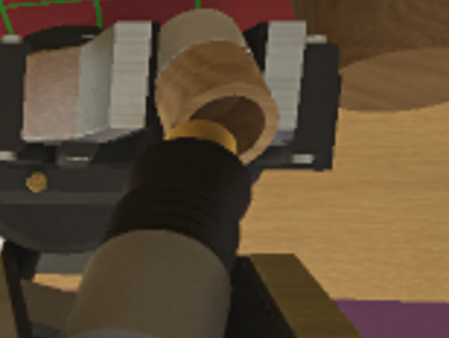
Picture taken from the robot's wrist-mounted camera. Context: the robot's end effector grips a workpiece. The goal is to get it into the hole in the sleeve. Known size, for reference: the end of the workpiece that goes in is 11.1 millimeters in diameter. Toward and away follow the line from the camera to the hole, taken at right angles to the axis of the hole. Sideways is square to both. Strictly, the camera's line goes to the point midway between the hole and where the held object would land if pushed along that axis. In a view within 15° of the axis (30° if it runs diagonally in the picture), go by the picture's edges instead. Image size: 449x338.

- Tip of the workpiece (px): (198, 151)
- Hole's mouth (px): (223, 130)
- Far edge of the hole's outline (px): (233, 159)
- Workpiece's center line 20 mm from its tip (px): (176, 221)
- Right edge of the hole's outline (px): (264, 113)
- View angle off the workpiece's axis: 29 degrees
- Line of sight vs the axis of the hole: 36 degrees
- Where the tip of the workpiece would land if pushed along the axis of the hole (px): (196, 143)
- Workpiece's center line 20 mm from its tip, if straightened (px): (227, 232)
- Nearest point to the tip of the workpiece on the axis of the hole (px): (226, 137)
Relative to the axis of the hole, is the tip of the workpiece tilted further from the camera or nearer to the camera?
Further
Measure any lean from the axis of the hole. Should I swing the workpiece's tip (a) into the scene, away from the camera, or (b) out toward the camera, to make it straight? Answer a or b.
b
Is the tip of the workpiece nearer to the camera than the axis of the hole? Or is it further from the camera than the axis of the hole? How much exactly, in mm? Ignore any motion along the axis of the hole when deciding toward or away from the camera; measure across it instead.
0.3 mm further
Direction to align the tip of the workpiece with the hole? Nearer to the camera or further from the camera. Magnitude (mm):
0.3 mm nearer
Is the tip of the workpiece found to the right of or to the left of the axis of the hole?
Left
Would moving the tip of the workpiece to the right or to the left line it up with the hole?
Right
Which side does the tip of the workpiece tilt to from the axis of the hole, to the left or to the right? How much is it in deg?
16 degrees right
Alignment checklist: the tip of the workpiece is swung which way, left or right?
right
